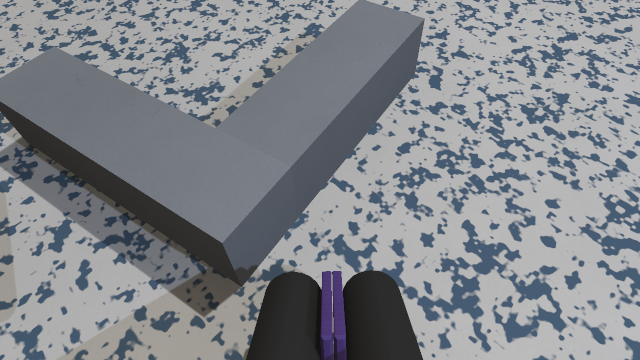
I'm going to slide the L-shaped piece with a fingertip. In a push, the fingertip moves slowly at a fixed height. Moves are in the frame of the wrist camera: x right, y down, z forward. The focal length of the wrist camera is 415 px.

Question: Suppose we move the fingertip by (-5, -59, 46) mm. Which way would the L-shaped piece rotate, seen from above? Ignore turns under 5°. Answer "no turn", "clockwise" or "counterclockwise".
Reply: counterclockwise

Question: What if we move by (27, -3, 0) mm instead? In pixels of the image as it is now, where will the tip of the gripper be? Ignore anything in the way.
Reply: (450, 303)
